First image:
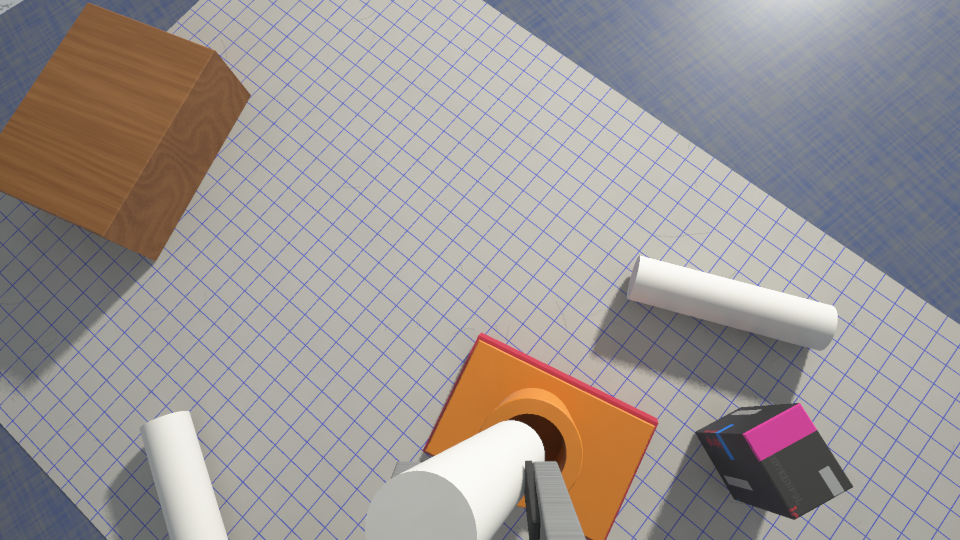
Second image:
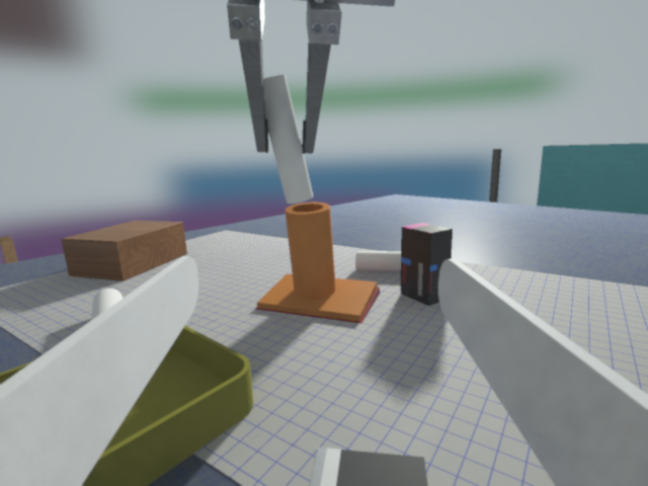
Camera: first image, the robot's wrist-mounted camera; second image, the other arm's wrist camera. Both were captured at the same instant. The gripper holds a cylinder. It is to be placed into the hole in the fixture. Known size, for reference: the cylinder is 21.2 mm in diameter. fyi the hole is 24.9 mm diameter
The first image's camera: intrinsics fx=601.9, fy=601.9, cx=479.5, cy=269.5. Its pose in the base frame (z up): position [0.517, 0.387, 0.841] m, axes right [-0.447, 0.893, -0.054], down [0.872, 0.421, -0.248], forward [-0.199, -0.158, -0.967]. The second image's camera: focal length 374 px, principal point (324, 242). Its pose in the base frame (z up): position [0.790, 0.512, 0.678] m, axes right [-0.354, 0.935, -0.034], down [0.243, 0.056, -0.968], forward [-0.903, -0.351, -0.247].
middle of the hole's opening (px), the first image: (528, 452)
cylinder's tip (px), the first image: (511, 454)
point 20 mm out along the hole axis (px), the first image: (527, 462)
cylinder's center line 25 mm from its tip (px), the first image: (494, 468)
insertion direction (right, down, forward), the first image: [0.10, 0.15, 0.98]
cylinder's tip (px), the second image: (299, 198)
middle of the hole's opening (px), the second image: (307, 207)
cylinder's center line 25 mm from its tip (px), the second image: (292, 167)
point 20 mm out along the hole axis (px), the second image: (305, 182)
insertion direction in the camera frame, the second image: [0.07, 0.93, 0.35]
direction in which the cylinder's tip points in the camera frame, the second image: [0.21, 0.91, 0.36]
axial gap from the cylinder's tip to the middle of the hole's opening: 7.6 mm
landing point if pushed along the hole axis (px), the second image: (300, 208)
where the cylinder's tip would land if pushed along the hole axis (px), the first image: (512, 450)

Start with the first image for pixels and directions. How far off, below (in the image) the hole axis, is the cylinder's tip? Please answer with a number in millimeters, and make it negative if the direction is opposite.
-0.3

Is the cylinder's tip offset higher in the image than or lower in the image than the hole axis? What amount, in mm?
higher, 0.3 mm

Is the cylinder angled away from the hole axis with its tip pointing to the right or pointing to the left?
right

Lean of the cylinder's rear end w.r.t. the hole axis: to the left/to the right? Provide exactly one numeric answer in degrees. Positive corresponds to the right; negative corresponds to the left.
-7.9

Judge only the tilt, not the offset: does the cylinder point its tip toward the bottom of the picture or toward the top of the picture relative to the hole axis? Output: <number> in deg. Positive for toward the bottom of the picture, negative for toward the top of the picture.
-0.5

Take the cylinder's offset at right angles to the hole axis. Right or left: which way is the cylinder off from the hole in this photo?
It's off to the left.

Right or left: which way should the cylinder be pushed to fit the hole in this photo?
It should be pushed to the right.
